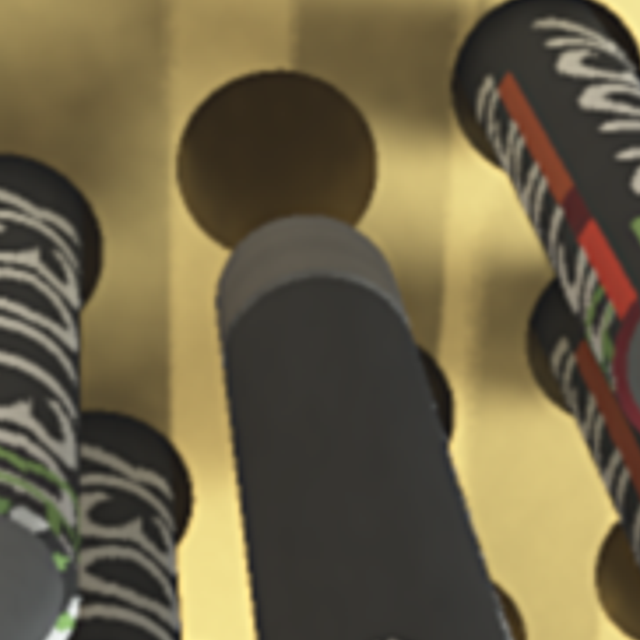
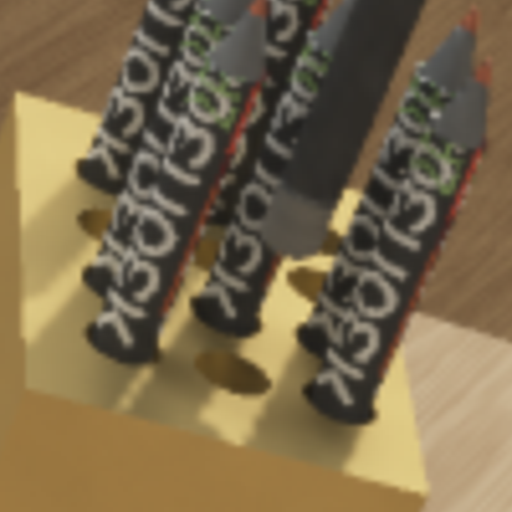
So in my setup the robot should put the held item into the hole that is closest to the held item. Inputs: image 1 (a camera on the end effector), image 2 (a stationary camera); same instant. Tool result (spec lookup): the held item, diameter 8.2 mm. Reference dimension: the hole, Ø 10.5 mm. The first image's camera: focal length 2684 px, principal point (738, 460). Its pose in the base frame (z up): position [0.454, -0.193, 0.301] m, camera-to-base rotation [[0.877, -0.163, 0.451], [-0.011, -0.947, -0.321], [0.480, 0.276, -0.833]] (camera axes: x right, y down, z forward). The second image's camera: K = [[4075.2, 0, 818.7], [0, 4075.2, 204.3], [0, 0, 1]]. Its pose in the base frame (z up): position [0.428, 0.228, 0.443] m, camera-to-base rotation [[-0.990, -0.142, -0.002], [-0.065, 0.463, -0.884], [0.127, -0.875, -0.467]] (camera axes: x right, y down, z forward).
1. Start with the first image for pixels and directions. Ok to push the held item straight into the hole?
Yes. It's lined up and straight, so push it straight in.
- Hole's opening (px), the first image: (277, 167)
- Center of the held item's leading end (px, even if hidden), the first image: (305, 295)
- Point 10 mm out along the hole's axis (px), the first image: (290, 224)
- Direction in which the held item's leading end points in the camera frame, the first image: [-0.22, -0.38, 0.90]
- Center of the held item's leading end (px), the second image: (286, 246)
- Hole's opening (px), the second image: (232, 373)
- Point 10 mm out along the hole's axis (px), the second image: (259, 309)
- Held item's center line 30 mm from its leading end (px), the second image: (370, 47)
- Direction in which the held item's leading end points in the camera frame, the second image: [-0.40, 0.83, 0.38]
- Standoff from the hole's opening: 19.5 mm
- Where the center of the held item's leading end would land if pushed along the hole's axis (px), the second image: (233, 371)
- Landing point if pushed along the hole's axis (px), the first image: (278, 174)
